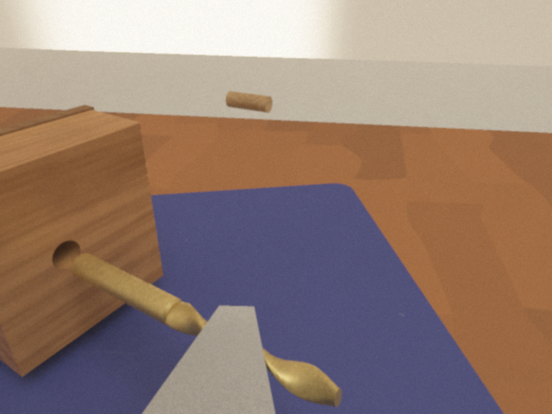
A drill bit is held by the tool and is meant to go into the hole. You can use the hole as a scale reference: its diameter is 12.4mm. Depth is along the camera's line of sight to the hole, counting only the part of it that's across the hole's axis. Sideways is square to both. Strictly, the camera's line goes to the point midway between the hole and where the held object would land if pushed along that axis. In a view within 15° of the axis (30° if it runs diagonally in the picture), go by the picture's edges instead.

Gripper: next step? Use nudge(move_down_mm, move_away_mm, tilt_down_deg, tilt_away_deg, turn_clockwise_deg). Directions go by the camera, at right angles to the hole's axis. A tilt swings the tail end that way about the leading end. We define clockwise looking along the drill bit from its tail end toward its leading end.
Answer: nudge(-0.6, 0.4, 0, 0, 0)

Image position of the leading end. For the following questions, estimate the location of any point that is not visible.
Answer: x=81, y=264

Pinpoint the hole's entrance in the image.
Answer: x=66, y=254

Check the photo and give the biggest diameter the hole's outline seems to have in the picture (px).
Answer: 33

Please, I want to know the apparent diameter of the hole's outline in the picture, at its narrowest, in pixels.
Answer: 24

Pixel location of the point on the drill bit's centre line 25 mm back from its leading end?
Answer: x=124, y=286

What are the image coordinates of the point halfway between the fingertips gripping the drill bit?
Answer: x=238, y=329

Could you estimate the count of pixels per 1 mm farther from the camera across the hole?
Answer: 2.0

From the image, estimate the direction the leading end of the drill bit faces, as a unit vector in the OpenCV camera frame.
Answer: [-0.85, -0.27, 0.46]

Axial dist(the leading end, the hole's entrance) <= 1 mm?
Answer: No

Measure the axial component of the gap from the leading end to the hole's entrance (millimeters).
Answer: 10.1

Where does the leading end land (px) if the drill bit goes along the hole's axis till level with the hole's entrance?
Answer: x=65, y=255
